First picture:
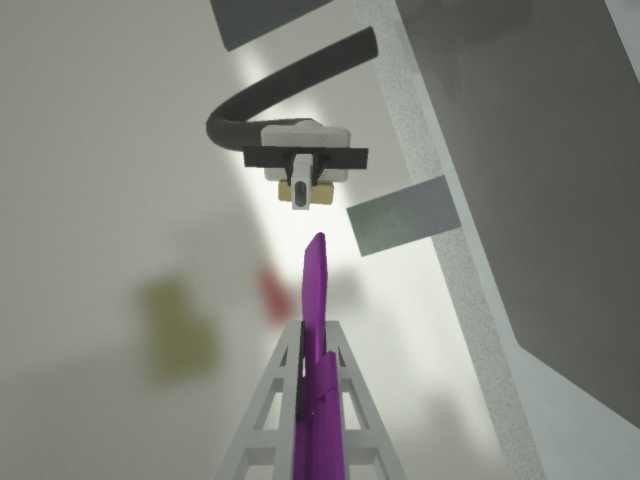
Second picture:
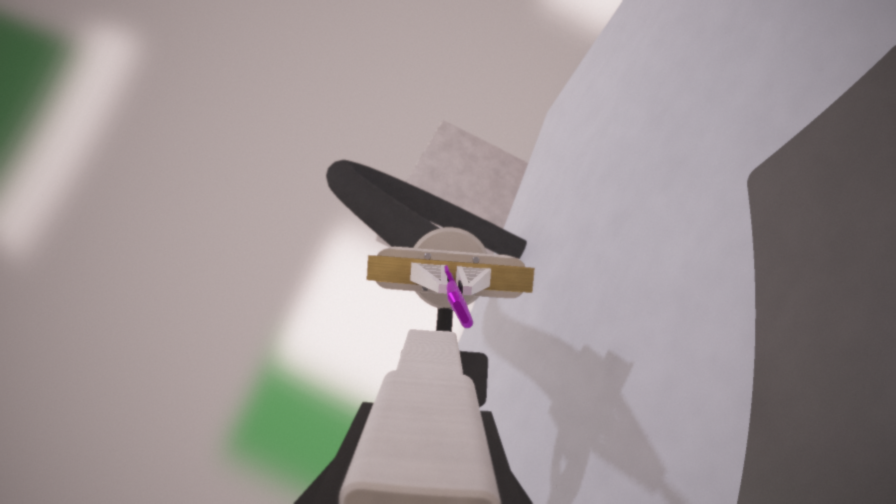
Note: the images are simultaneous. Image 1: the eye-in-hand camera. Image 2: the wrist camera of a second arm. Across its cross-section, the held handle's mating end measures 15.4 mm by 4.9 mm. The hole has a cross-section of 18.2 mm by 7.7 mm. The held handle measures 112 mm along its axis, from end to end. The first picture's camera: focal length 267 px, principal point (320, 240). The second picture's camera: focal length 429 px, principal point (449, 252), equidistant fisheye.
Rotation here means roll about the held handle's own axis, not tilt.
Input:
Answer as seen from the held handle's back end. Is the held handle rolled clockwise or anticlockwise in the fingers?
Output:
Clockwise
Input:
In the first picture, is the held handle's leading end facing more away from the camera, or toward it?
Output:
Away
